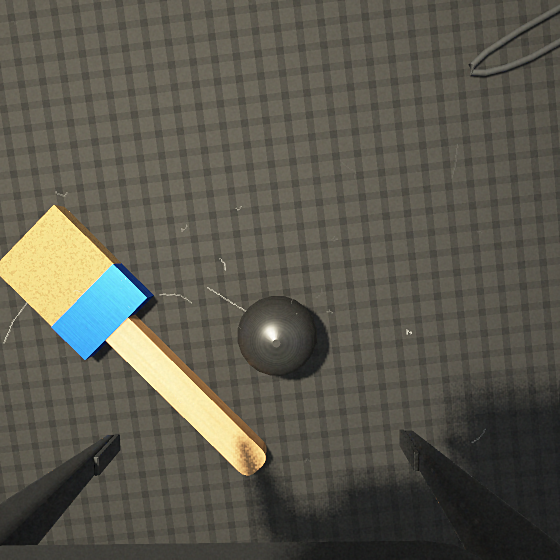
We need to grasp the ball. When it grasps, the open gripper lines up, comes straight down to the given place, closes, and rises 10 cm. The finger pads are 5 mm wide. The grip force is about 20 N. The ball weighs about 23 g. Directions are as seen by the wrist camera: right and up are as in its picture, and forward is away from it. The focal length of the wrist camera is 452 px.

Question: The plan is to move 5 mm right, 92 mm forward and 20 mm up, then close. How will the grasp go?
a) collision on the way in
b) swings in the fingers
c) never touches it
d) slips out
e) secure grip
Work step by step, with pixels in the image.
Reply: Open fingertips: [193, 339] and [362, 336]
Their height above the table: 25 mm
Way in: clear.
The fingers overlap it by 17 mm from their tips.
Width at the pads: 40 mm
Once gripped, the pads press on it about 10° from head-on.
Weight: about 23 g
Center of mass: [277, 335], 1 mm horizontally from the middle of where it's gripped
The pads can hold that.
Answer: e
